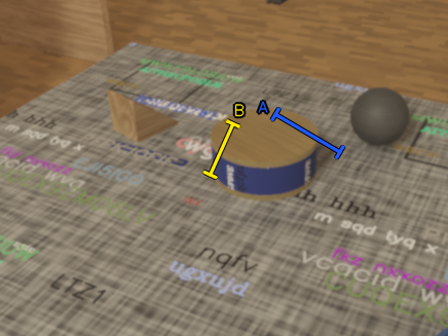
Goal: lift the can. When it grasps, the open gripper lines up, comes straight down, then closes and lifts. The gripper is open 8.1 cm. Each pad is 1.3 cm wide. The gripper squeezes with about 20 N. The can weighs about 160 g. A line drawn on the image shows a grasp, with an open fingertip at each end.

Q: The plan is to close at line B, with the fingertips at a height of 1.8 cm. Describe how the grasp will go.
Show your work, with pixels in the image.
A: Open fingertips: (210, 174) and (233, 123)
Way in: clear.
The fingers overlap it by 1.7 cm from their tips.
They meet a corner or a slope.
That's too steep for friction to hold.
Answer: It slips out as the fingers close.
